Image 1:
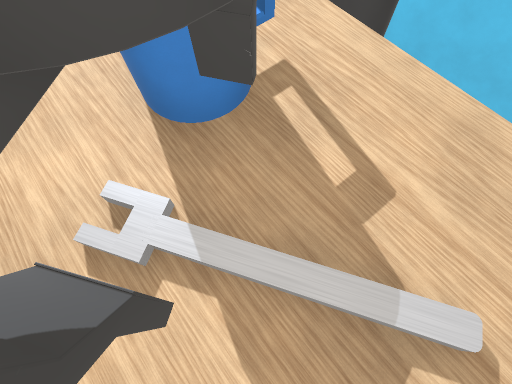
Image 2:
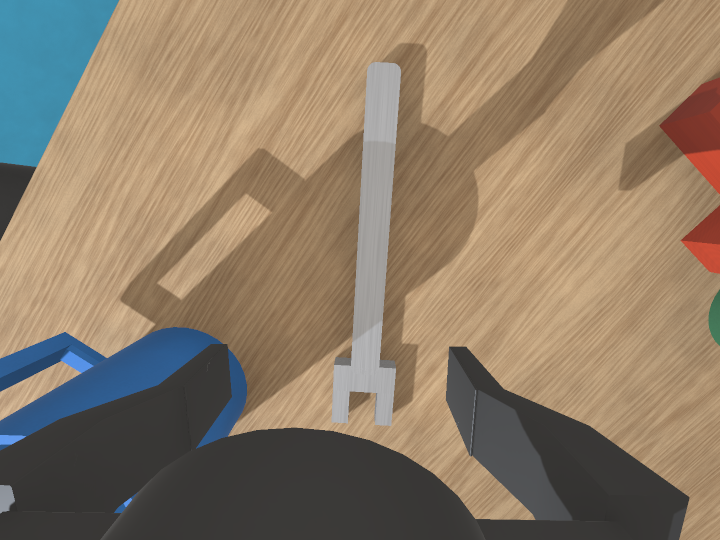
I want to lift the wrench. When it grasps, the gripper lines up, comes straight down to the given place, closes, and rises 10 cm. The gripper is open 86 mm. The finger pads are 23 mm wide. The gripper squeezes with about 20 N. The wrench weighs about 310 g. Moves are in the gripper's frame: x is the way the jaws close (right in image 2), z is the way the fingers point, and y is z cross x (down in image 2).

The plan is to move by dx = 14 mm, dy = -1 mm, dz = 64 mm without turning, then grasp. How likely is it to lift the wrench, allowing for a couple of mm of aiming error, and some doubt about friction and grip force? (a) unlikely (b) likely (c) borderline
b

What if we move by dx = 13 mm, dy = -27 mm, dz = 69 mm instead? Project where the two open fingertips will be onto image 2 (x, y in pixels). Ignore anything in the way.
[296, 270] and [441, 271]

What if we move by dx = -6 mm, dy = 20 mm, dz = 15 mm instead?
[234, 392] and [422, 395]
